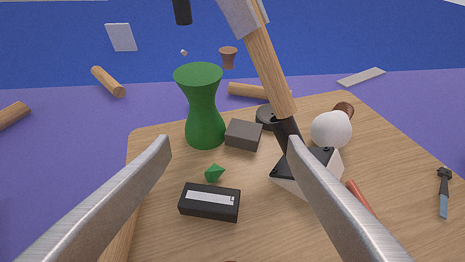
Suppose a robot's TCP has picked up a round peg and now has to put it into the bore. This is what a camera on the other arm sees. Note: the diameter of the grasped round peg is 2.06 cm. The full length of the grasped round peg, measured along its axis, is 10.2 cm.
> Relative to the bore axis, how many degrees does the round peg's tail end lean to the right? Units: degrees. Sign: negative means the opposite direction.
+1
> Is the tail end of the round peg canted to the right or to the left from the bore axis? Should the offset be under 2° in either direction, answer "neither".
neither
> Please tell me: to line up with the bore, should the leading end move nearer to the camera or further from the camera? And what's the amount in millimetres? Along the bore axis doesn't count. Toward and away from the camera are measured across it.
Can't tell exactly from this view: probably between 5 mm further and 17 mm further. A closer look or another angle would help.
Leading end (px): (286, 113)
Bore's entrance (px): (279, 116)
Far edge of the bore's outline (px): (278, 113)
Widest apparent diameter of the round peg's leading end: 22 px
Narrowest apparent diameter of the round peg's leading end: 7 px
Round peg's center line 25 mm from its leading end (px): (276, 89)
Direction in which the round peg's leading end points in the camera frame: [0.44, 0.86, 0.28]
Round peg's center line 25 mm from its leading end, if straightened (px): (276, 90)
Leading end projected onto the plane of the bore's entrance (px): (287, 116)
